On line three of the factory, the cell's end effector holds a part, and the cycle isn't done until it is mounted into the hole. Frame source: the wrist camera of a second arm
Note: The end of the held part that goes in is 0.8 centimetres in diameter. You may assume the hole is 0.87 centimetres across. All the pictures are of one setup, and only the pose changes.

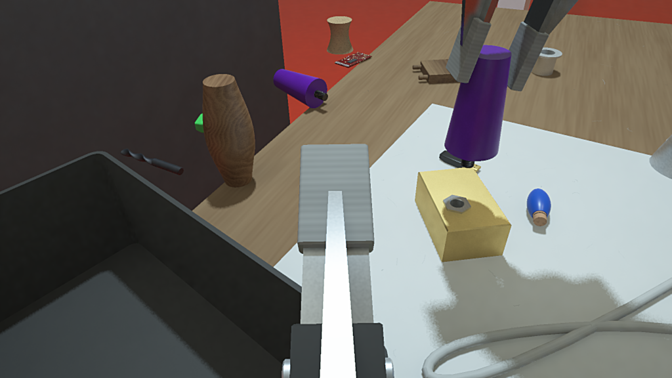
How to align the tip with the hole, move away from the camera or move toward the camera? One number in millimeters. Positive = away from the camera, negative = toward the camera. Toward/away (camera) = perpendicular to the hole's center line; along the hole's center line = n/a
-4.7
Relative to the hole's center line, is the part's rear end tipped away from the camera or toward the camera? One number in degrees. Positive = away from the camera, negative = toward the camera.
0
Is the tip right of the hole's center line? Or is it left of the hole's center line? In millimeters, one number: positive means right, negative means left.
1.7
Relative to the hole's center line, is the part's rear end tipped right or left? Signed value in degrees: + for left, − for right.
0
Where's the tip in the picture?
[467, 165]
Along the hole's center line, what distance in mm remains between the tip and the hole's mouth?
26.8 mm

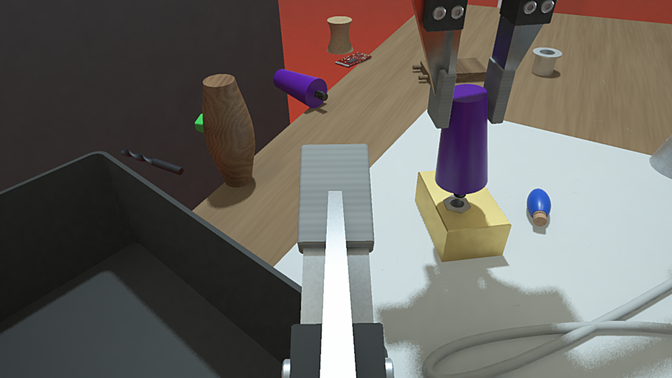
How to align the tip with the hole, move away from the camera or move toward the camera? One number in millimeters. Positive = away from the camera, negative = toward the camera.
1.4
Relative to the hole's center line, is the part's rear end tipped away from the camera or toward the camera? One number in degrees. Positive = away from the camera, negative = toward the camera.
-3
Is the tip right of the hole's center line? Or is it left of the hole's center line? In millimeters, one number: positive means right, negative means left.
0.7
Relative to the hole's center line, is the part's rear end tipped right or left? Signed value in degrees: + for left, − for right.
6
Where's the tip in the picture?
[459, 194]
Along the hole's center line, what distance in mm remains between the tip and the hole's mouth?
8.2 mm
